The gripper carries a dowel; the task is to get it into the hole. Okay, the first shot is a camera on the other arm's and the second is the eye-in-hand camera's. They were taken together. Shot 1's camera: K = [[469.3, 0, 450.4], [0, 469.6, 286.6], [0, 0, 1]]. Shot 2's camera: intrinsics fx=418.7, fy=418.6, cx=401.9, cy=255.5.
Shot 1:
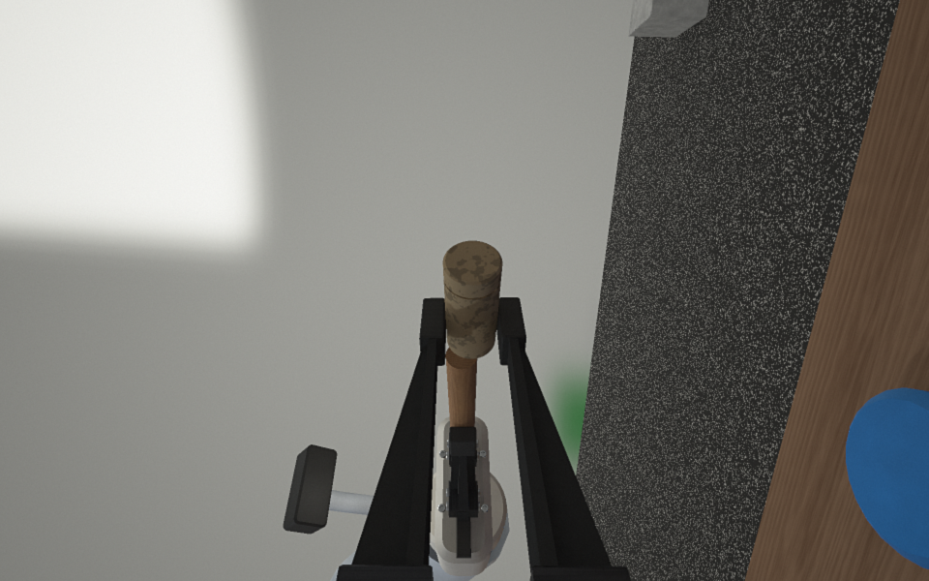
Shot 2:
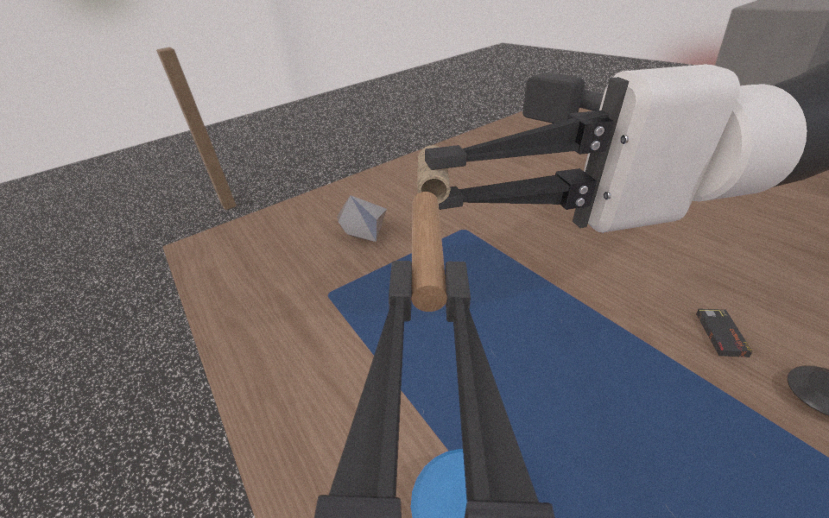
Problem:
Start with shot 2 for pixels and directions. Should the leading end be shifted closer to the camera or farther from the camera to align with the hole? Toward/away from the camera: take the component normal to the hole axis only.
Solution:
Farther

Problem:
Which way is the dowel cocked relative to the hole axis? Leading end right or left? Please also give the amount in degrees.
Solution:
Left, 1°
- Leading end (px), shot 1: [461, 355]
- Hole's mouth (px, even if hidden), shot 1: [471, 338]
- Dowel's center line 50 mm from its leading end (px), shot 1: [462, 410]
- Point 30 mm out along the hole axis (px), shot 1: [470, 378]
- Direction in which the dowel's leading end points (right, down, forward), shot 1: [-0.02, -0.63, -0.77]
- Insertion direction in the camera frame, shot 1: [-0.02, -0.63, -0.78]
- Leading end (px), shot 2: [425, 203]
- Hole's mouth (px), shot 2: [433, 190]
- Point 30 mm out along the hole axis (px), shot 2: [435, 220]
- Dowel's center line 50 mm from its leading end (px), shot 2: [427, 267]
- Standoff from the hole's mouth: 19 mm
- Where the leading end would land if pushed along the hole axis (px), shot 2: [424, 184]
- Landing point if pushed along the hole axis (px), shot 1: [461, 327]

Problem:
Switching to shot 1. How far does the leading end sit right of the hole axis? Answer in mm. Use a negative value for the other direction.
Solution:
-3

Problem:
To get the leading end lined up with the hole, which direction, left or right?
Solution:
Right
